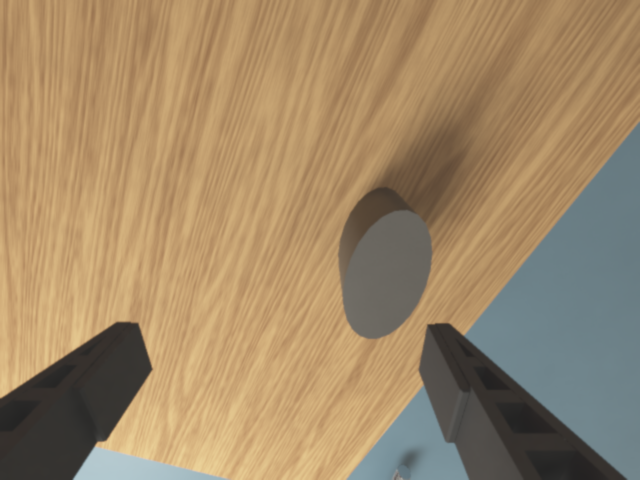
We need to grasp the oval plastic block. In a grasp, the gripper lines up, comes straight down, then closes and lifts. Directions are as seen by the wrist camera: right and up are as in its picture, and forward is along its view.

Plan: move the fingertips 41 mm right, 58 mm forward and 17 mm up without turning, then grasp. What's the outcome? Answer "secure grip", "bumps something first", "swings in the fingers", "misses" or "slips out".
secure grip

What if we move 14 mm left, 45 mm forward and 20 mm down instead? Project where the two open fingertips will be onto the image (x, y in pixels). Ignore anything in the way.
(176, 353) and (355, 354)

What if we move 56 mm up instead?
(147, 152) and (422, 154)
